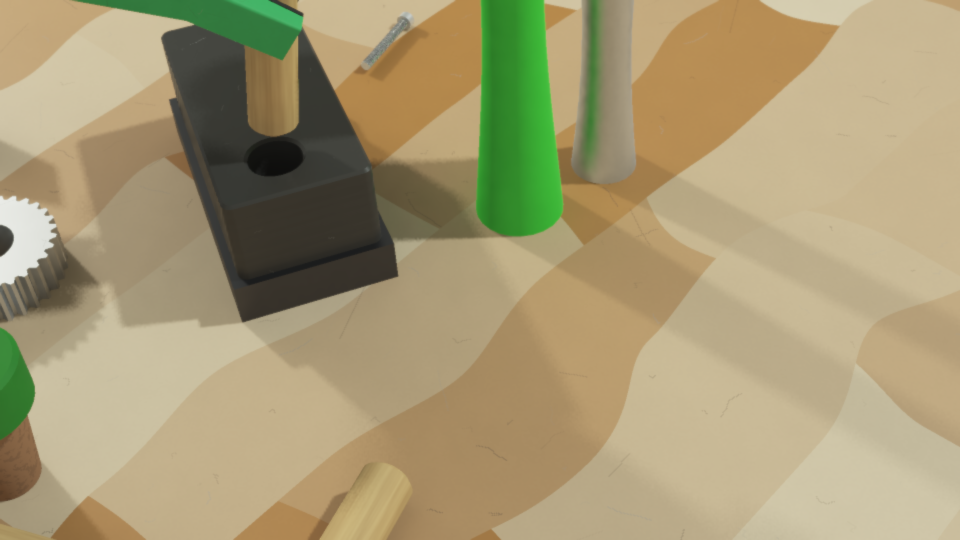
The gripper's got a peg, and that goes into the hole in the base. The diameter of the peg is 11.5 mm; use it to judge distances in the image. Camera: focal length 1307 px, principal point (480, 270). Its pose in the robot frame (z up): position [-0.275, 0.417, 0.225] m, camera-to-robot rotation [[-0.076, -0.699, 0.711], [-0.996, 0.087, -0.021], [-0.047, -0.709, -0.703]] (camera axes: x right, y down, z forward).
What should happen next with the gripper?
Tilt the peg's rear end 8° left, pivoting on its tip. Shift the peg 1.2 mm left and 4.6 mm towards the camera. Then slide it straight in.
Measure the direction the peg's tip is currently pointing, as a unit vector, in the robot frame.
[0.01, 0.14, -0.99]
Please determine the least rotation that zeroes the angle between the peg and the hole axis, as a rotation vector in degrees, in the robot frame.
[-8, 1, 0]
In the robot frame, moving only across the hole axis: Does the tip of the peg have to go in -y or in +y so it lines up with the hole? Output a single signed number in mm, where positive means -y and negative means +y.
-0.4
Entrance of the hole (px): (274, 156)
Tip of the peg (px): (273, 123)
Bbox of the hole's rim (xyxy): [246, 138, 302, 174]
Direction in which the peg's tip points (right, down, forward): [-0.09, 0.71, 0.70]
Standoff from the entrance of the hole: 5.8 mm
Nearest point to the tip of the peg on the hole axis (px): (270, 136)
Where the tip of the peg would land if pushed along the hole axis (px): (277, 143)
